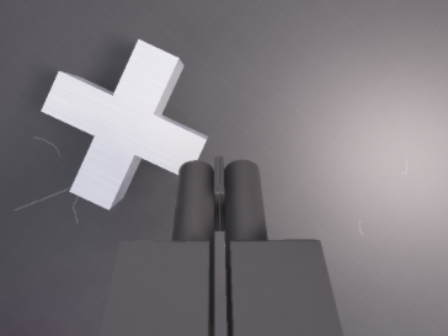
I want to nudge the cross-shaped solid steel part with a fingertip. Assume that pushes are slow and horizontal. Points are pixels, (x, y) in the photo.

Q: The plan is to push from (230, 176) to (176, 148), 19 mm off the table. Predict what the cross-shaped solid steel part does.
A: It slides along with almost no turn.
